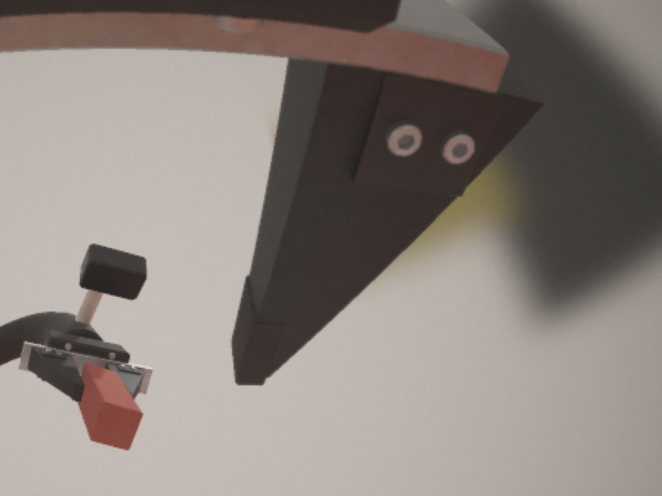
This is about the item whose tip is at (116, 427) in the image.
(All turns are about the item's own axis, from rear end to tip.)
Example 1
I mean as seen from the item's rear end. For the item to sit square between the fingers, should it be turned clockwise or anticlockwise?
clockwise

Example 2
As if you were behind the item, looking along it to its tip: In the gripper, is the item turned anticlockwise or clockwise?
anticlockwise

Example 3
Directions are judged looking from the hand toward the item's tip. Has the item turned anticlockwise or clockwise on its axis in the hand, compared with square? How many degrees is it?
anticlockwise, 6°

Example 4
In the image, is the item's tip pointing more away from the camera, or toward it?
toward

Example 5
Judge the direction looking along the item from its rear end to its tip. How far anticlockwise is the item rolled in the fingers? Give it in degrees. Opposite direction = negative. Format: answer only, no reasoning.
6
